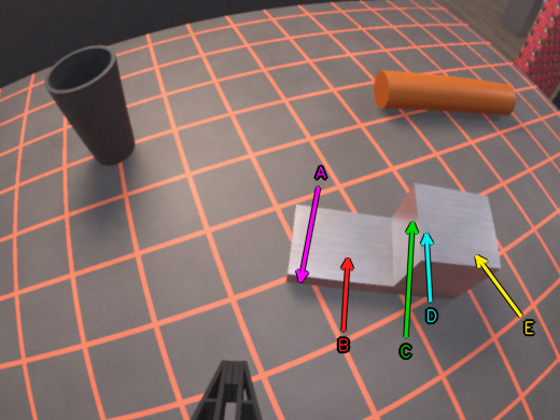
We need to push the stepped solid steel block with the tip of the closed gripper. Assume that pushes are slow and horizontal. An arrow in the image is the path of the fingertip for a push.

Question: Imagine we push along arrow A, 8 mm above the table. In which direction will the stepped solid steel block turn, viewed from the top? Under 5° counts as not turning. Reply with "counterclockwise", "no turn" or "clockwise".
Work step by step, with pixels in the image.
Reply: The push goes from (318, 188) to (300, 280).
In the image, it goes mostly down.
The center of mass is at (414, 247). Projected to the push's height, it's at (405, 256).
The push's line passes left of the center of mass.
Pushing down, left of the center of mass, turns it counterclockwise.
Answer: counterclockwise
